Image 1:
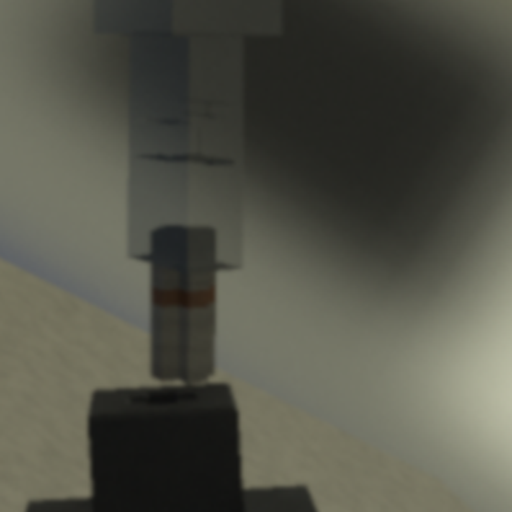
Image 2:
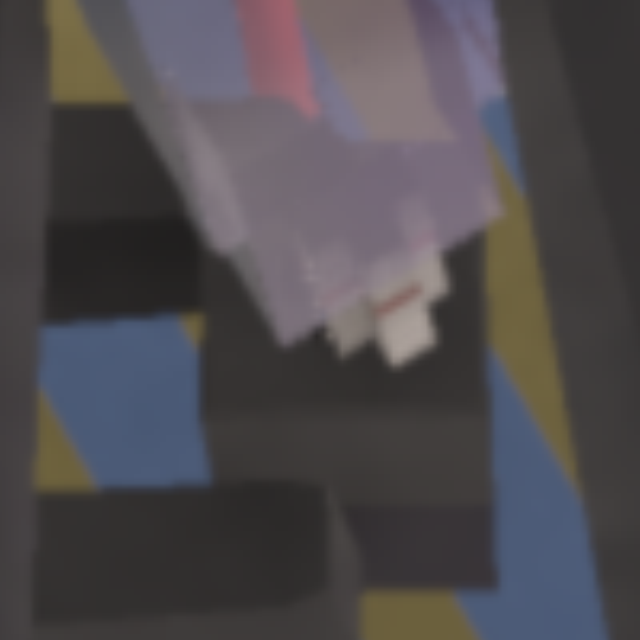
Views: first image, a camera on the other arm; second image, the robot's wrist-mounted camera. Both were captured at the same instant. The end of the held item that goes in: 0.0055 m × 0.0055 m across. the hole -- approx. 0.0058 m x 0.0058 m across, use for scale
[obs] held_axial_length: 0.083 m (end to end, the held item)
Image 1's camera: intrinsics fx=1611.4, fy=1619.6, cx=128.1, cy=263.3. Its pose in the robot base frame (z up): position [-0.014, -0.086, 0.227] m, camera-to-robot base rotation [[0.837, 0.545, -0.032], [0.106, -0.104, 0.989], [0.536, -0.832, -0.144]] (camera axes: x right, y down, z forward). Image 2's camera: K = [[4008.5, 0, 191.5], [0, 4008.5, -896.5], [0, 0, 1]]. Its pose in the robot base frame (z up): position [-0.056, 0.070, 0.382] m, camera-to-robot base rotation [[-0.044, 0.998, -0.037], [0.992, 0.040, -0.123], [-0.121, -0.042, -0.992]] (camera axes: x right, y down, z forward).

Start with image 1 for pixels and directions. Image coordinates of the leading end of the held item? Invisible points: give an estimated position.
[182, 376]
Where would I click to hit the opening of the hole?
[161, 397]
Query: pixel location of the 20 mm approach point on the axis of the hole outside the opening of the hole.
[148, 174]
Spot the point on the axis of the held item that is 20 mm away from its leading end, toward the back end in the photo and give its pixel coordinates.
[184, 156]
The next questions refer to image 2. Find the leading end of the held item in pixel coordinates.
[382, 303]
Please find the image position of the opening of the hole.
[343, 274]
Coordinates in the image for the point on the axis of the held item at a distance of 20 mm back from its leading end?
[336, 144]
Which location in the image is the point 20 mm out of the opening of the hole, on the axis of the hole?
[322, 85]
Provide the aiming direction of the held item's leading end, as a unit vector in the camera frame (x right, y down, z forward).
[0.13, 0.57, 0.81]
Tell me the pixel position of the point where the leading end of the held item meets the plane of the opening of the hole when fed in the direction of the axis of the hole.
[383, 316]
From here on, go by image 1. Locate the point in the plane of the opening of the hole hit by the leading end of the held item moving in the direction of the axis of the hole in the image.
[183, 392]
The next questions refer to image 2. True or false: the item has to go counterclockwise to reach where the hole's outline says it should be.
False.
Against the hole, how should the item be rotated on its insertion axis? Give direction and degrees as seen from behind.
Clockwise 29°
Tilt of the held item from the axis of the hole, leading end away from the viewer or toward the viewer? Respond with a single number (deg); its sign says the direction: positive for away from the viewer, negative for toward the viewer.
+3
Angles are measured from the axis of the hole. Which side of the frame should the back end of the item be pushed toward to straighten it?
Right
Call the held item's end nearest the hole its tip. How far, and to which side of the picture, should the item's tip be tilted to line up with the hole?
4° to the left
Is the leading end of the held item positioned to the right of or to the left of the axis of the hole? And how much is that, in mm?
1.6 mm right
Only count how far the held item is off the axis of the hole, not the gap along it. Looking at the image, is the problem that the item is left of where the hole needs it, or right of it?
It's right of it.
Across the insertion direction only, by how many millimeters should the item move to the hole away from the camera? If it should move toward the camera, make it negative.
+2.1 mm
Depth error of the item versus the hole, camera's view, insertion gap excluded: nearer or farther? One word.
nearer
